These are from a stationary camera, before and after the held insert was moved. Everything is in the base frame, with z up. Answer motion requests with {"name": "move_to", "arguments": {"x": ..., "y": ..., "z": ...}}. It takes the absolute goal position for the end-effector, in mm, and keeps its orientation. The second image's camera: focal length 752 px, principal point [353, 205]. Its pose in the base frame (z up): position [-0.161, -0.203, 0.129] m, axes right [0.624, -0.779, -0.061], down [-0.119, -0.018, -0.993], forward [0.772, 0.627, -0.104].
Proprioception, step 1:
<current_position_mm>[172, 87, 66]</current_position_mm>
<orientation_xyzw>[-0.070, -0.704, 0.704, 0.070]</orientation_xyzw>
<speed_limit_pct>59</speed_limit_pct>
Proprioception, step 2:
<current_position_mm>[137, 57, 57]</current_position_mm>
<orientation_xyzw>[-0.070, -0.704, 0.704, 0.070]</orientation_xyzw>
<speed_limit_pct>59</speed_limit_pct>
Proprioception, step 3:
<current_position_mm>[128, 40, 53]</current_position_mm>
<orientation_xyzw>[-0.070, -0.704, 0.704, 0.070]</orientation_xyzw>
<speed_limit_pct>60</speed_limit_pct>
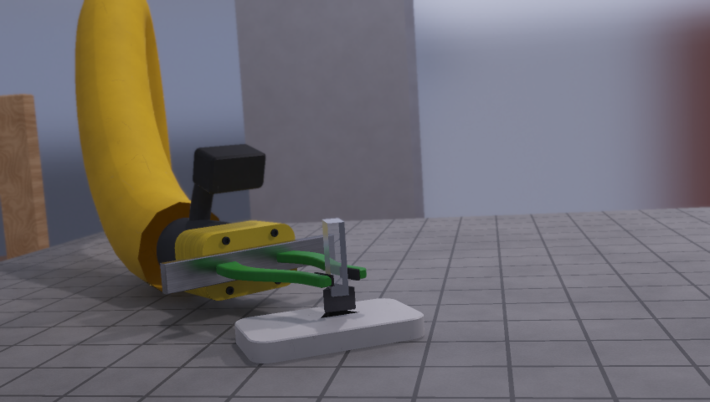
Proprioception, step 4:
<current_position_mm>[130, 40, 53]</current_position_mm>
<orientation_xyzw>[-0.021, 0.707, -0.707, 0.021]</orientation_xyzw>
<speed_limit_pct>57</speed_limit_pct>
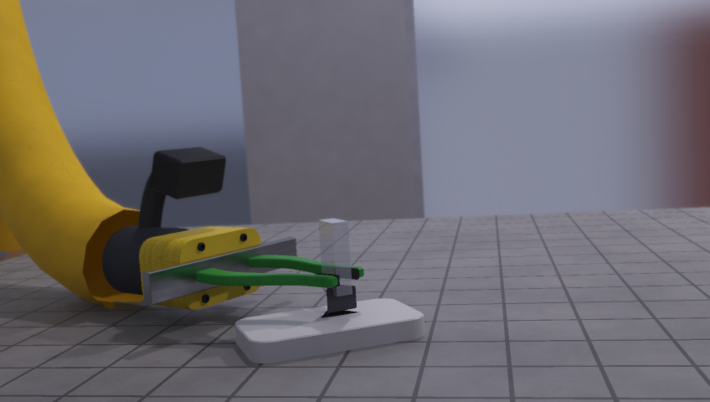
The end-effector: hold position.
{"name": "move_to", "arguments": {"x": 130, "y": 40, "z": 53}}
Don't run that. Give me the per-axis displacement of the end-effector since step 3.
[2, 0, 0]
